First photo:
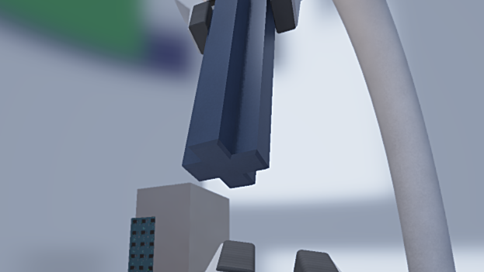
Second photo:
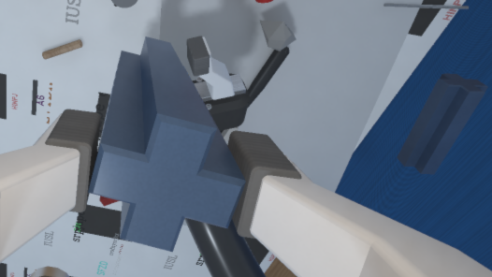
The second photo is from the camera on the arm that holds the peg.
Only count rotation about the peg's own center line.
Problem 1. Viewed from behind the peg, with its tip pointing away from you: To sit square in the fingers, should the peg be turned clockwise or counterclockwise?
counterclockwise
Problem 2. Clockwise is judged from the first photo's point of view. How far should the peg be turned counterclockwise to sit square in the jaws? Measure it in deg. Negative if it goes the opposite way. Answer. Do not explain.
-8
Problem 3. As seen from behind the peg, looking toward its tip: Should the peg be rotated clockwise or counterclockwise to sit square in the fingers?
counterclockwise
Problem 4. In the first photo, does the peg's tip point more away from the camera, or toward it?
toward
